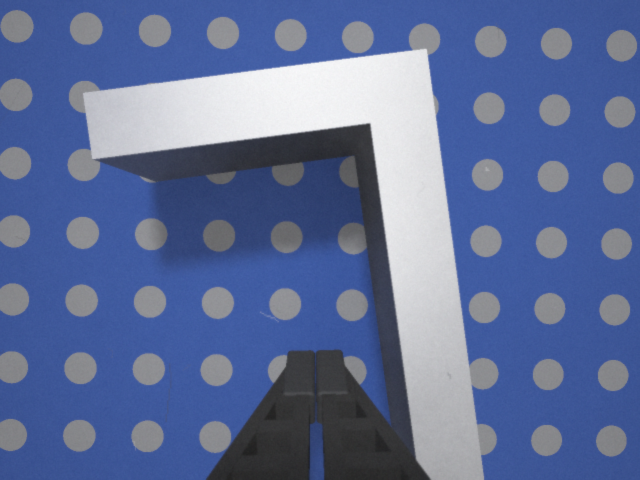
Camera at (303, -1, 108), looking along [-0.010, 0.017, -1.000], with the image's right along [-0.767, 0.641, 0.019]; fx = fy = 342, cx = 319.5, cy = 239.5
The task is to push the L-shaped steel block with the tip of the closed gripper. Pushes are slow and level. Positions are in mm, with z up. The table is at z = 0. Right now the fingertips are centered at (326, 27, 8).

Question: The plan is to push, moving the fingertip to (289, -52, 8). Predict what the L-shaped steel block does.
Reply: It slides, and turns clockwise by about 10° (seen from above).

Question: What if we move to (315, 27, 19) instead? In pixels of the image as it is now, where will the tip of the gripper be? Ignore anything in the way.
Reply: (349, 349)
